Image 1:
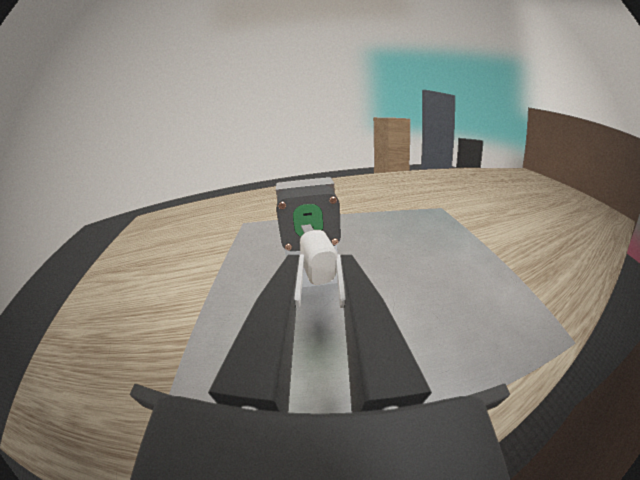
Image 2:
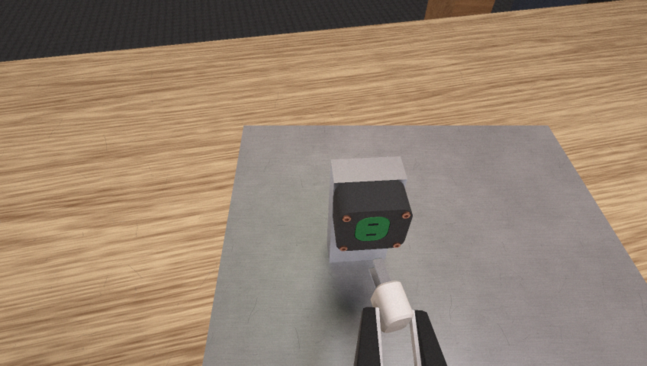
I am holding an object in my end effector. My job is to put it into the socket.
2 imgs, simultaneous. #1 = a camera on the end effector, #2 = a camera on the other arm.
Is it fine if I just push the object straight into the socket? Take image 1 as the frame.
Not yet. Tilt the object's tail end 10 deg left and 5 deg towards the camera, pivoting on its tip. Twist it 4 deg counterclockwise, as seen from its tail end. Shift the object 3.2 mm right and 3.8 mm away from the camera. Then push it straight in.
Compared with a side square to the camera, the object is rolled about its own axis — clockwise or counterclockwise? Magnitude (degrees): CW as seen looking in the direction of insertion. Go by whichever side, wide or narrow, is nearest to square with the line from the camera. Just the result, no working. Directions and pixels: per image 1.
22 deg clockwise
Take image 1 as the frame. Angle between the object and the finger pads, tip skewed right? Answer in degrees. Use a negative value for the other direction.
-17
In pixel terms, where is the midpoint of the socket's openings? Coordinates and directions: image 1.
[308, 221]
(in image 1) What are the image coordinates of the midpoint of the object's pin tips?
[305, 233]
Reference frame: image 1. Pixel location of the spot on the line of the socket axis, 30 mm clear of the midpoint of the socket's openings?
[311, 238]
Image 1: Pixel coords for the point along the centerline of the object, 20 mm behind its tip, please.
[313, 249]
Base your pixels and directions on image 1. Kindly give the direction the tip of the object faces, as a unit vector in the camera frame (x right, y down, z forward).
[-0.29, -0.51, 0.81]
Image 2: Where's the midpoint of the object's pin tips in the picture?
[374, 263]
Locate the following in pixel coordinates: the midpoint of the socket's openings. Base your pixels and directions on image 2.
[372, 229]
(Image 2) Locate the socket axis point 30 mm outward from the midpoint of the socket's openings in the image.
[379, 268]
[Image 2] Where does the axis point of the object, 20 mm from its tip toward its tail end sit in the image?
[385, 292]
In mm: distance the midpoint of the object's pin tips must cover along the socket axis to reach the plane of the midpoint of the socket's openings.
28.2 mm
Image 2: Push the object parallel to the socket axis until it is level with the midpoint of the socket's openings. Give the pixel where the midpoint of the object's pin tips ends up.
[367, 227]
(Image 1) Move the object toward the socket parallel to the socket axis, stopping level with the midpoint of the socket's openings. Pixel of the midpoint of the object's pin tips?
[303, 217]
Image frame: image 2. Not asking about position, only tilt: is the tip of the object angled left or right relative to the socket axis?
left
